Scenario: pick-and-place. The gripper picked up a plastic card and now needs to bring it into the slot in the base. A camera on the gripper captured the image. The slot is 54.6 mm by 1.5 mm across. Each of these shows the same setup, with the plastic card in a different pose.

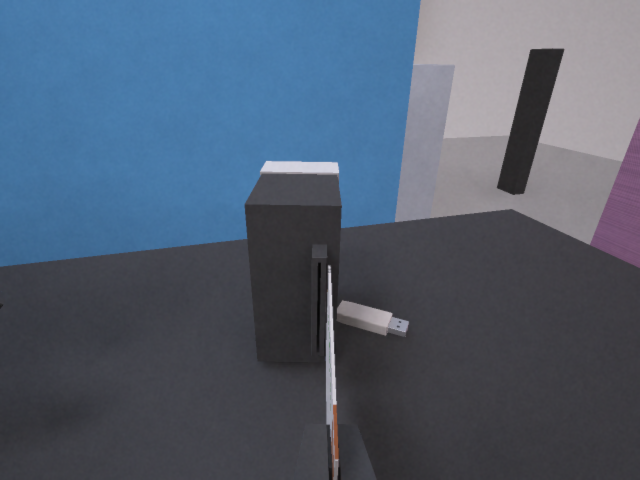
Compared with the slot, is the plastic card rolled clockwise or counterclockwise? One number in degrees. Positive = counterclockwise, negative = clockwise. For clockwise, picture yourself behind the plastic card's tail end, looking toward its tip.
0
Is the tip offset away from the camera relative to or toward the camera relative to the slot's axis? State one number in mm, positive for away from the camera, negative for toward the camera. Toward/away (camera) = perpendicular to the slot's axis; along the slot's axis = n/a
-3
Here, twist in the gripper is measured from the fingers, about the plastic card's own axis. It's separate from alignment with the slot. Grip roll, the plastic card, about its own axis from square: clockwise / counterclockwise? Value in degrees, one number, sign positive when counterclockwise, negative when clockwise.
0
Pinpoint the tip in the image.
(327,314)
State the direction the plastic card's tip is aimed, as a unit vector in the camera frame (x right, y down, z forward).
[0.01, -0.44, 0.90]

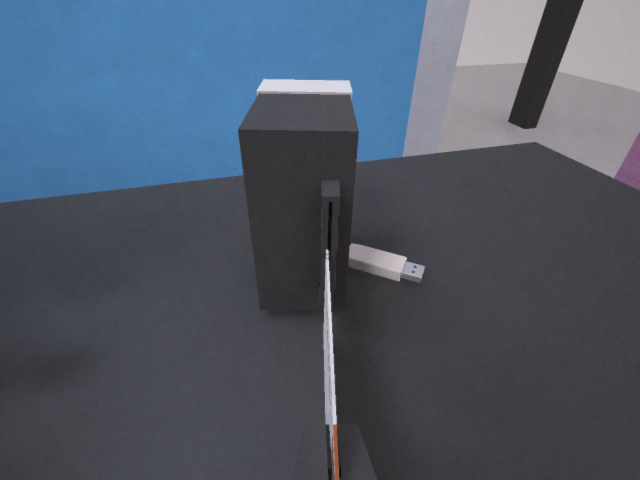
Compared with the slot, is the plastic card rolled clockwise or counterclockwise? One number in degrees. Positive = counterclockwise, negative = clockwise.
0
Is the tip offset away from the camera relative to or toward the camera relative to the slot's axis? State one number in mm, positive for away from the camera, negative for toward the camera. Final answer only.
20
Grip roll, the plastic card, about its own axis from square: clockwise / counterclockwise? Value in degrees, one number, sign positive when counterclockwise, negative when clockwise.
0
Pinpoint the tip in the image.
(325,296)
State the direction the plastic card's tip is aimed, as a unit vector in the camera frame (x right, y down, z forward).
[-0.01, -0.59, 0.81]
